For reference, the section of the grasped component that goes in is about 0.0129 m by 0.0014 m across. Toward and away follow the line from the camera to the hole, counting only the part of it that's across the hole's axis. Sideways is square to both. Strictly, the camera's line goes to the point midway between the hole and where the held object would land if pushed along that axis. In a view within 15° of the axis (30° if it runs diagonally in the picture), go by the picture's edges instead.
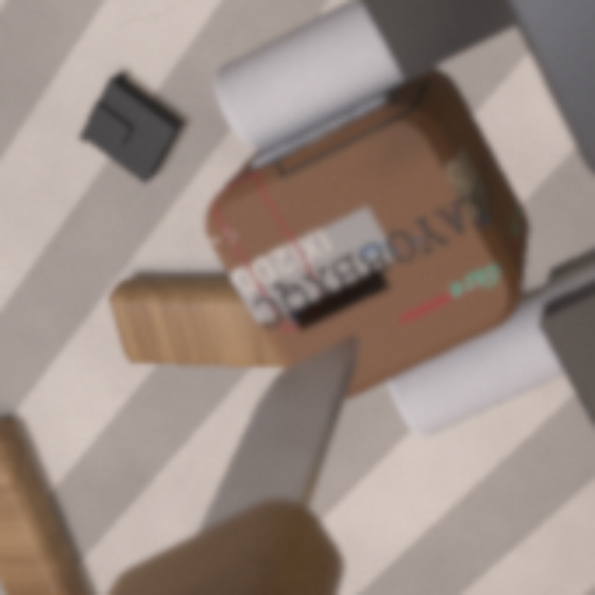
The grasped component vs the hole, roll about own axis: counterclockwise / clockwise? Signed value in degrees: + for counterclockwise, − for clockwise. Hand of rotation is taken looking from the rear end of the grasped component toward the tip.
1.4

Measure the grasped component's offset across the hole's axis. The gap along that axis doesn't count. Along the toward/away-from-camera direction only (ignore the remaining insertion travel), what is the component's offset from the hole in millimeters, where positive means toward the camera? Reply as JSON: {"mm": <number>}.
{"mm": 3.2}

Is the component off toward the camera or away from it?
toward

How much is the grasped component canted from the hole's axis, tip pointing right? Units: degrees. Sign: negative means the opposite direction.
-1.3

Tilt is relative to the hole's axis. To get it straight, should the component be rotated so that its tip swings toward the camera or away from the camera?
Away from the camera

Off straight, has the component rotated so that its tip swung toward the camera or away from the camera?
Toward the camera
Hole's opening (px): (340, 299)
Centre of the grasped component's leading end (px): (317, 355)
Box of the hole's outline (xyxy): [288, 267, 391, 332]
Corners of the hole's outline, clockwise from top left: (288, 311), (380, 267), (391, 287), (300, 332)
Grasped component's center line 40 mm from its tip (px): (253, 515)
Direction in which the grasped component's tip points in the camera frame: [-0.02, -0.34, 0.94]
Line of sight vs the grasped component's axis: 24.9°
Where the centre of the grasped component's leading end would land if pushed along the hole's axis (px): (352, 282)
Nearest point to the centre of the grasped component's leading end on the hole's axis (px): (304, 376)
